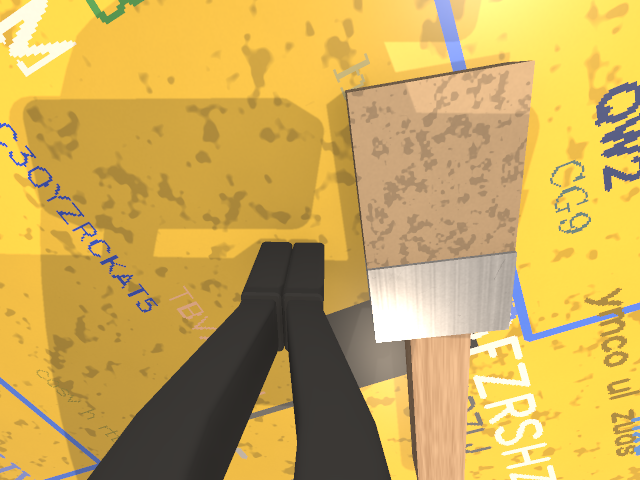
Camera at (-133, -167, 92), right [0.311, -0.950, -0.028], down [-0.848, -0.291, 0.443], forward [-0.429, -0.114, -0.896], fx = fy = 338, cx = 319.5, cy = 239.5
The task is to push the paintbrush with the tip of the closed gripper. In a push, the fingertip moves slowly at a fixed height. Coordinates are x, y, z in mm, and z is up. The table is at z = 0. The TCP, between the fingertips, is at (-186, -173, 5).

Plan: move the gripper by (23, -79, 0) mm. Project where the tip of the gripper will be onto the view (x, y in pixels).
(569, 278)

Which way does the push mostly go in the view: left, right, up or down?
right

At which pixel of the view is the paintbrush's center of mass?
(434, 311)

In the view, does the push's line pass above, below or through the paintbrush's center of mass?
Above it

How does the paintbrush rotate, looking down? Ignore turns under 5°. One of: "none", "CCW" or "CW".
CW
